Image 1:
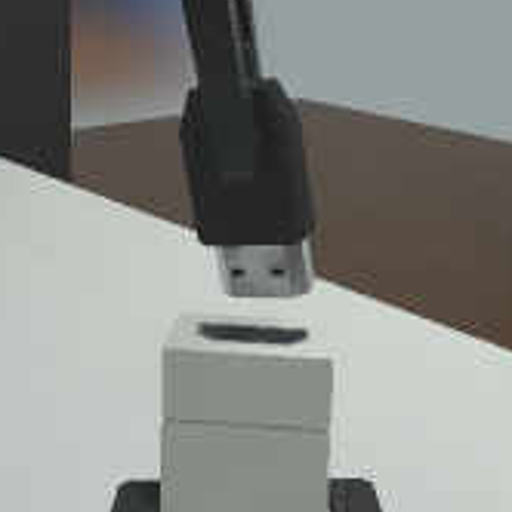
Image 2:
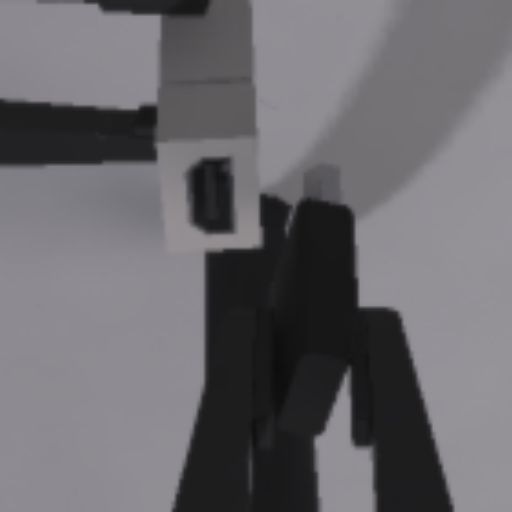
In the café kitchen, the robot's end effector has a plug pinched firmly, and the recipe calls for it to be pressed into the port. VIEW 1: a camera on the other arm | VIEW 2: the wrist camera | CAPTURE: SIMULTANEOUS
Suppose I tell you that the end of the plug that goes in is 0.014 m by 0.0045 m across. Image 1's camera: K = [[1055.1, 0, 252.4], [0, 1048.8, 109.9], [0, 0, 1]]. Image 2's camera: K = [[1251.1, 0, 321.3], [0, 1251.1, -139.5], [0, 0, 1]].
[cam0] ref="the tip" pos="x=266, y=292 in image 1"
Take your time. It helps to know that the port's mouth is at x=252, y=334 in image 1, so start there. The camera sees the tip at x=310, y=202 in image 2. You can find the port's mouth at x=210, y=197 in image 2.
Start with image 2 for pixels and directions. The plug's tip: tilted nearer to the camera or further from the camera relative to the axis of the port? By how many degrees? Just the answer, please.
10° further
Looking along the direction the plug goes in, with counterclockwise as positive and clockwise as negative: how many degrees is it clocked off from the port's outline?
-15°
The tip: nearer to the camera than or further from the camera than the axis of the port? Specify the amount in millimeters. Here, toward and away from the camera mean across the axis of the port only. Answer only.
0.9 mm further
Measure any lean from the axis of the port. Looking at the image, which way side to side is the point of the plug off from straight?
Right
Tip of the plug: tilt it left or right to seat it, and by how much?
Left by 3°
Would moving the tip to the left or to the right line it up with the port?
left
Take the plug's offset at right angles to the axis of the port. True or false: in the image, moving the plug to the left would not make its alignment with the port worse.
True
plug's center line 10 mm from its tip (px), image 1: x=256, y=230
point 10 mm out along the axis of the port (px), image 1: x=254, y=265
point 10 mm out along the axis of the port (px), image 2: x=210, y=258
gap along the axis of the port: 1.2 mm
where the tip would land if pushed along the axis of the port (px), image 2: x=309, y=195
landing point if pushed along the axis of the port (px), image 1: x=266, y=300
